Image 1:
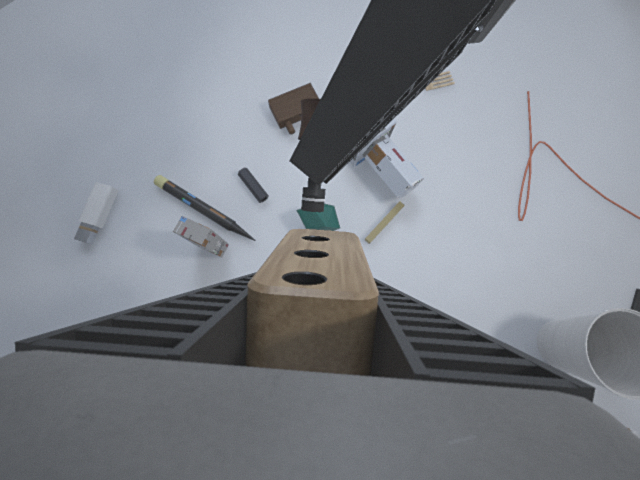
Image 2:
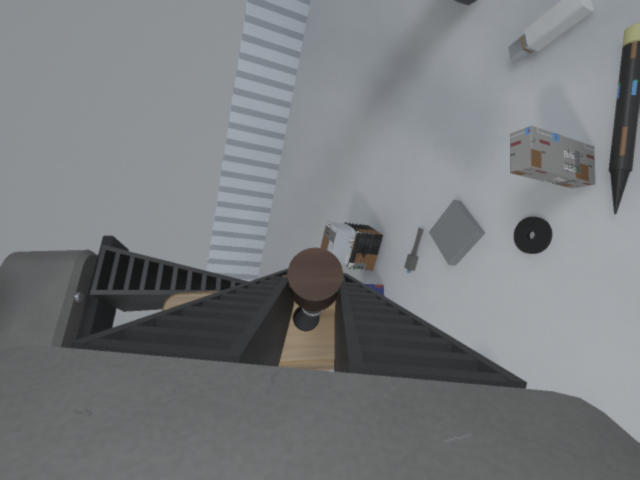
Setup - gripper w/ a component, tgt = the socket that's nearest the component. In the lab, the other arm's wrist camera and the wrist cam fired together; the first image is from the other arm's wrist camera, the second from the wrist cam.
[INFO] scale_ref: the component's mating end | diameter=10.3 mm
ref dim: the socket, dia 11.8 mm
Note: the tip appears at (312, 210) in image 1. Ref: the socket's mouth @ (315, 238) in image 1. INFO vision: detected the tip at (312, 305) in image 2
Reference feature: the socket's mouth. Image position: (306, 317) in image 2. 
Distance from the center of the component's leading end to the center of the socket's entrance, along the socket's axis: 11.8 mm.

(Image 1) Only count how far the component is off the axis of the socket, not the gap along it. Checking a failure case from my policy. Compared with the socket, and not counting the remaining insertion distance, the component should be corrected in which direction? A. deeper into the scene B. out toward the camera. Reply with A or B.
B

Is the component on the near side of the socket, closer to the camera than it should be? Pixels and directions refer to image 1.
No

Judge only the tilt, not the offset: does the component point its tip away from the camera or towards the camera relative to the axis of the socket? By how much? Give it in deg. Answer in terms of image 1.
1.3° towards

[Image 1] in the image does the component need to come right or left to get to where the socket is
right

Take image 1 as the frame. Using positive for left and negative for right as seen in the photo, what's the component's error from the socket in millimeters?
+2 mm
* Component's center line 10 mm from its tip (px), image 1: (314, 188)
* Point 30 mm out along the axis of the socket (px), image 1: (319, 170)
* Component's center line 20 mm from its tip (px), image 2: (313, 294)
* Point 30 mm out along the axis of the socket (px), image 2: (304, 300)
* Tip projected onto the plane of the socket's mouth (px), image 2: (313, 312)
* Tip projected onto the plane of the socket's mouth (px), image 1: (310, 236)
